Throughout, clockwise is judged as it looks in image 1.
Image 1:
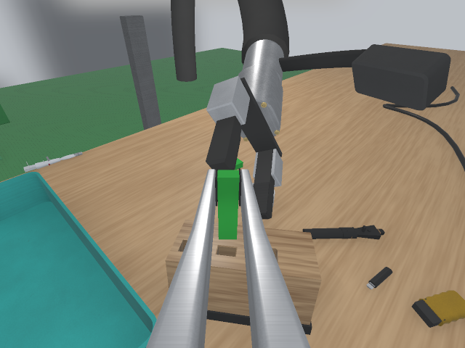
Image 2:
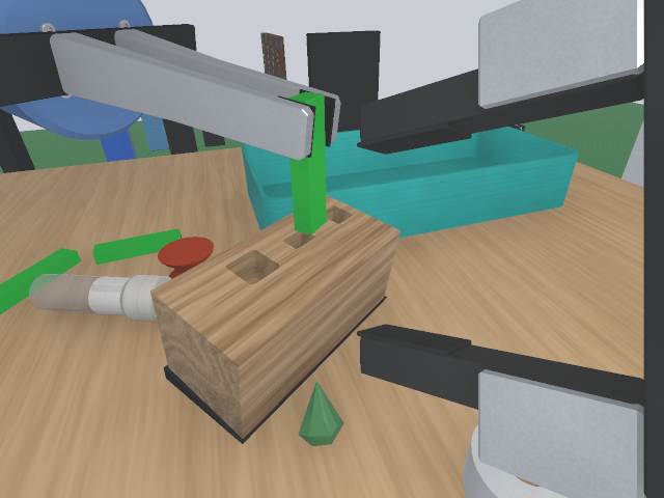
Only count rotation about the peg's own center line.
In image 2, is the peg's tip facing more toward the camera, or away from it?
away
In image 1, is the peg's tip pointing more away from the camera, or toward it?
away
